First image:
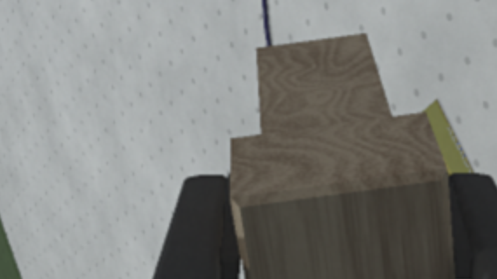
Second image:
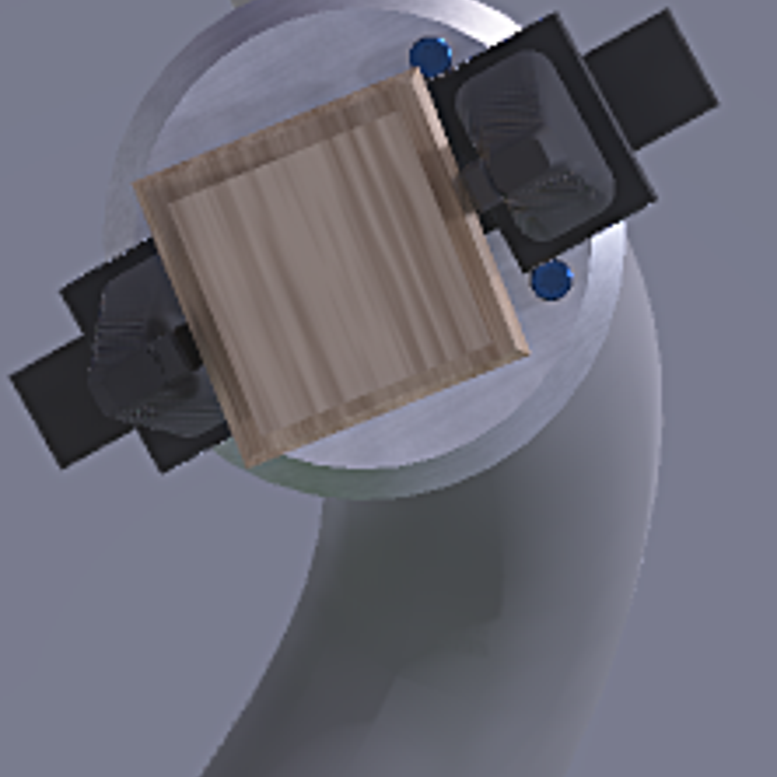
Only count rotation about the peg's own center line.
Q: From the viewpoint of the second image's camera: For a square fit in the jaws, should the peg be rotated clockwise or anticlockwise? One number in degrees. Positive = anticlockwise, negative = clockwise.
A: 7
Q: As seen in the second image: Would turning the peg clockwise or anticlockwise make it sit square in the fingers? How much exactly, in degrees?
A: 7° anticlockwise
